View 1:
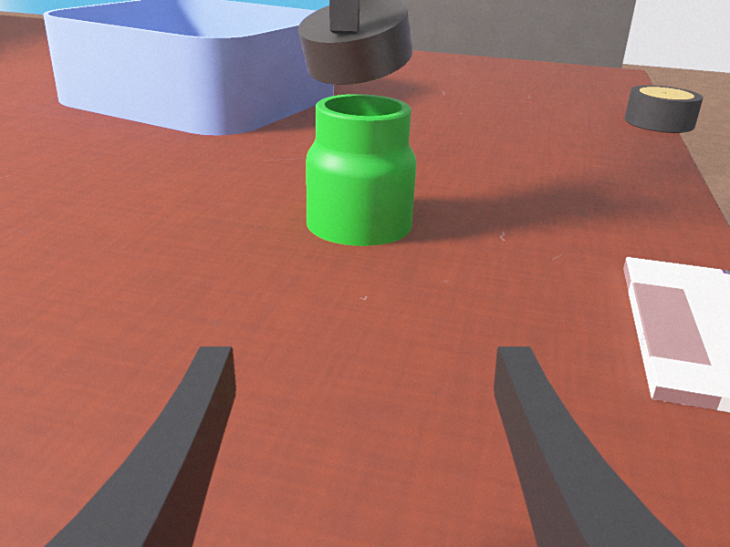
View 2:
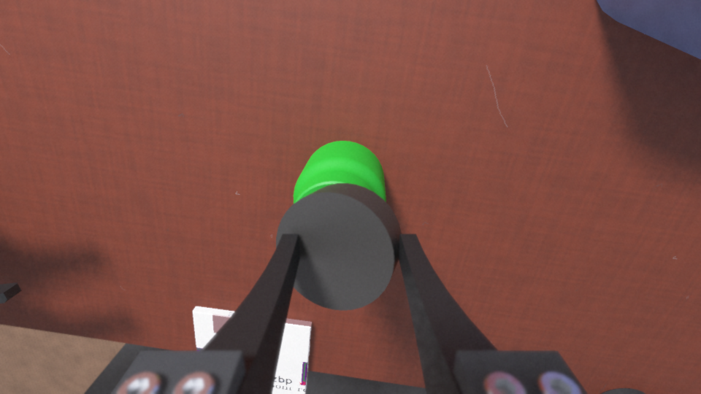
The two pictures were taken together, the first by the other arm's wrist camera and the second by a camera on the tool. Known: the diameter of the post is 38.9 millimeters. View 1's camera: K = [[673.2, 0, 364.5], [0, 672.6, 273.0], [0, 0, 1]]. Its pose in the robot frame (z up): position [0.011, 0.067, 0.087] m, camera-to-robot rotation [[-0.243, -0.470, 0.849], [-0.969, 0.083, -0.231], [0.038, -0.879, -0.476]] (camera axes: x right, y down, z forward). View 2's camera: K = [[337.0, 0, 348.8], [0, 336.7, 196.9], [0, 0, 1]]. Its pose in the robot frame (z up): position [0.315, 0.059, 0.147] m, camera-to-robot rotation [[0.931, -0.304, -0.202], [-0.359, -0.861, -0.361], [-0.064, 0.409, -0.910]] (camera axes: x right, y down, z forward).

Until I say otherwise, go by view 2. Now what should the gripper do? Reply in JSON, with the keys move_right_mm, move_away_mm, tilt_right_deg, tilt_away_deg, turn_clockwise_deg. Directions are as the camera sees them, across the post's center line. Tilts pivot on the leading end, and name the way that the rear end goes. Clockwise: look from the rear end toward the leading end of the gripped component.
{"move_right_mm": -6.0, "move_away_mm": 4.1, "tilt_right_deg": 16, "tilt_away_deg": 8, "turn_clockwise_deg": 0}
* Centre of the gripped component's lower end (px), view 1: (359, 59)
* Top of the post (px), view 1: (363, 105)
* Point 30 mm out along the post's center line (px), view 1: (366, 27)
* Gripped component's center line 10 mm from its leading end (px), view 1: (355, 35)
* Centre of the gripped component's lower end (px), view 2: (346, 237)
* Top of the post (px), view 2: (334, 223)
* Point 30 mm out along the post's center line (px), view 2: (325, 263)
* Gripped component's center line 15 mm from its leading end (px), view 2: (333, 251)
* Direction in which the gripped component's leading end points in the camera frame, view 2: [0.30, -0.23, 0.93]
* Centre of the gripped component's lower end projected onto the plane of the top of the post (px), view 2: (349, 217)
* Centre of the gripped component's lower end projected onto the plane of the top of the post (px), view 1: (358, 100)
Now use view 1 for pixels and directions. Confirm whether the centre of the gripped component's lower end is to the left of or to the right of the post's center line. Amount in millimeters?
Left, 2.2 mm
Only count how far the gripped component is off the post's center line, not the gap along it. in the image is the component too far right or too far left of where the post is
too far left
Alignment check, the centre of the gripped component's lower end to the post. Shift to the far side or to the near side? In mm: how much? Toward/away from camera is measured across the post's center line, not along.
Near side, 6.9 mm
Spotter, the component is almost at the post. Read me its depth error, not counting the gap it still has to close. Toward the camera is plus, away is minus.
-6.9 mm
